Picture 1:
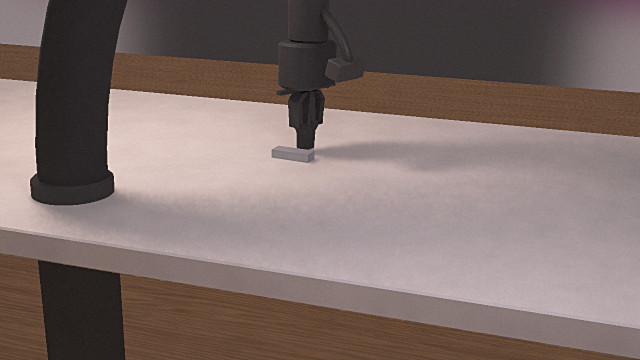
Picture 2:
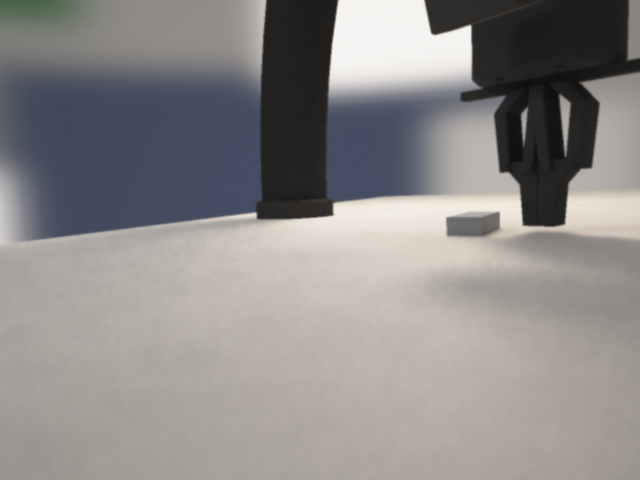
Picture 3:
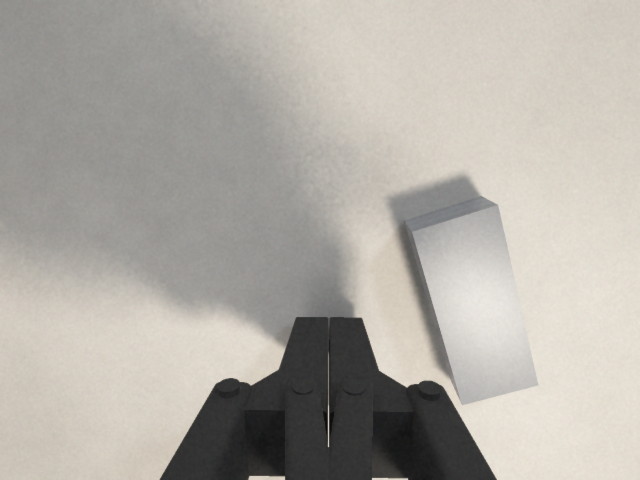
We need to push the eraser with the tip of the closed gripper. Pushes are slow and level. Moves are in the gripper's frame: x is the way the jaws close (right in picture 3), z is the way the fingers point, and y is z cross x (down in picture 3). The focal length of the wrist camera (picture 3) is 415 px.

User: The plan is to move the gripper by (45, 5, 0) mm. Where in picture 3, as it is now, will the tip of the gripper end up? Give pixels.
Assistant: (482, 359)

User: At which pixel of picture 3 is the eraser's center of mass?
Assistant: (471, 303)

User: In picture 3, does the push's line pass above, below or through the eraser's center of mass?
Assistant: Below it

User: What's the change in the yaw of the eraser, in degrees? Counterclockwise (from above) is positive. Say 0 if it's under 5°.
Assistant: 40
